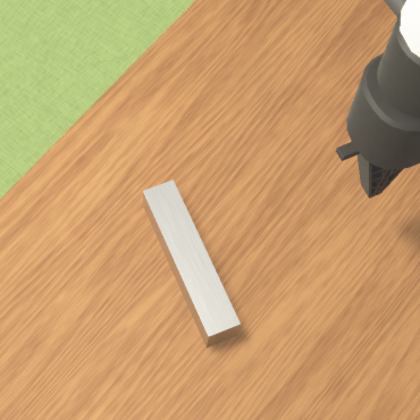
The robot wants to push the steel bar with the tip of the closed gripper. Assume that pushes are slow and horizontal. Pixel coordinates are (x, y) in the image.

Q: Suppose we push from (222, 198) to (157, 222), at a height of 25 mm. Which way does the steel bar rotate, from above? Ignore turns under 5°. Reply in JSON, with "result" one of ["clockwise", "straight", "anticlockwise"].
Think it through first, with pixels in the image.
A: In the image, it goes mostly left.
The center of mass is at (189, 262). Projected to the push's height, it's at (190, 257).
The push's line passes above the center of mass.
Pushing left, above the center of mass, turns it counterclockwise.
Answer: {"result": "anticlockwise"}
